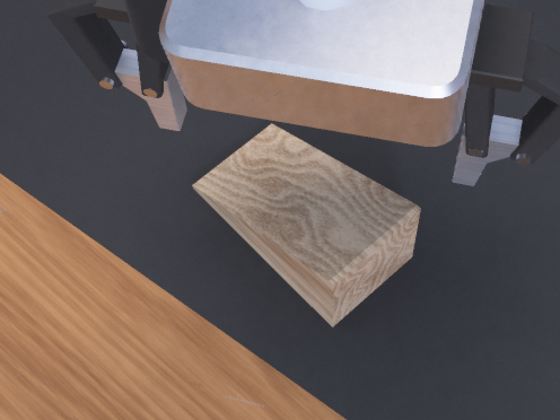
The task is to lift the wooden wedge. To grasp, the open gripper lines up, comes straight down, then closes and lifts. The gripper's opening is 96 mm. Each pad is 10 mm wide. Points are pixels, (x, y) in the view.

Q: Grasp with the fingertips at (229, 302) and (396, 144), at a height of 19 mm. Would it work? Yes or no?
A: Yes
